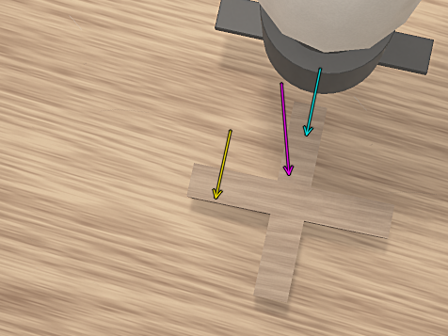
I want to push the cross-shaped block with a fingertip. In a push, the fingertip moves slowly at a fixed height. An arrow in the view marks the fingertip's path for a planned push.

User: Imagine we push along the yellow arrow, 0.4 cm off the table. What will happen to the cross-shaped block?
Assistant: It slides, and turns counterclockwise by about 15° (seen from above).
